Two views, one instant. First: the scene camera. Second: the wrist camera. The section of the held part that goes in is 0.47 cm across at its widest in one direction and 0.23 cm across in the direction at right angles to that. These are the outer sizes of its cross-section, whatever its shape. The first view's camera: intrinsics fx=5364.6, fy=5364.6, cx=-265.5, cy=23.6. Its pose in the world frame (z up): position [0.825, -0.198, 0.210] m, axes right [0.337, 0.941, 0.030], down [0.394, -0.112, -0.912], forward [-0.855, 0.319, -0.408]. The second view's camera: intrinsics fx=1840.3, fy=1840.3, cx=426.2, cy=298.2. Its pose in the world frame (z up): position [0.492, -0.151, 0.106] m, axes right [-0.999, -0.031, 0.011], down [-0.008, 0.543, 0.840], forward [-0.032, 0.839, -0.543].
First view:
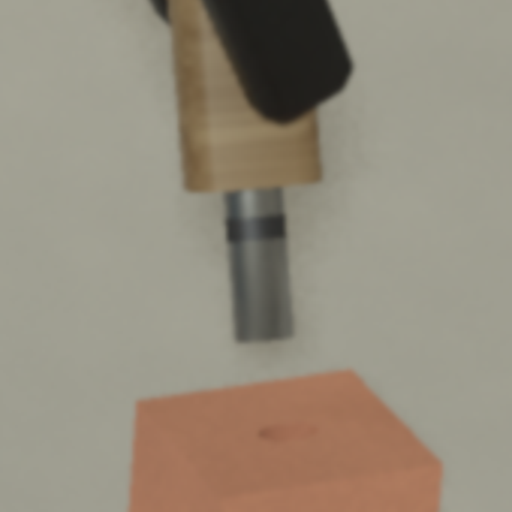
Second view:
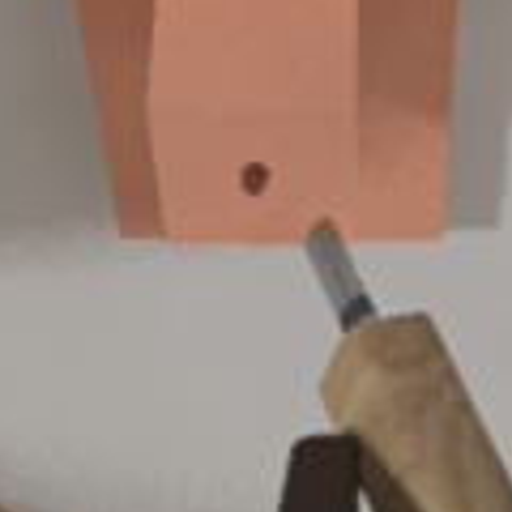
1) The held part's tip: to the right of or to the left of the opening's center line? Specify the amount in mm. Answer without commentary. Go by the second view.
Right, 5.2 mm
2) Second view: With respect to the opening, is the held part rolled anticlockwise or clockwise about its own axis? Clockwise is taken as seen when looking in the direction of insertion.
Clockwise
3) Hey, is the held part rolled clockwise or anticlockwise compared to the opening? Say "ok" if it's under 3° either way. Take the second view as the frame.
Clockwise
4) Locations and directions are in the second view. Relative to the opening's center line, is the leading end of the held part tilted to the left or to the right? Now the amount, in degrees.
Left, 22°
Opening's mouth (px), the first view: (288, 431)
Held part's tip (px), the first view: (264, 339)
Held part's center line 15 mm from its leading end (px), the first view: (249, 145)
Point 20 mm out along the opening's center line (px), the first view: (307, 196)
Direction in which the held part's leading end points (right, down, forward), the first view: [0.08, 1.00, 0.05]
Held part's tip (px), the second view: (318, 234)
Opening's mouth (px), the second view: (256, 180)
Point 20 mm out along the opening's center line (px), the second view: (245, 393)
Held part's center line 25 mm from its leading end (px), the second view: (440, 497)
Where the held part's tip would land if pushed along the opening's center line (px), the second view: (319, 181)
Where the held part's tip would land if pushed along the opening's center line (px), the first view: (259, 401)
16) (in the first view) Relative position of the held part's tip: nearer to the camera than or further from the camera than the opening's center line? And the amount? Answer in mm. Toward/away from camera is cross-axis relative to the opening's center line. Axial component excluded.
Further, 4.6 mm
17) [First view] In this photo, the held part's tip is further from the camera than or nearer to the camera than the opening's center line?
Further
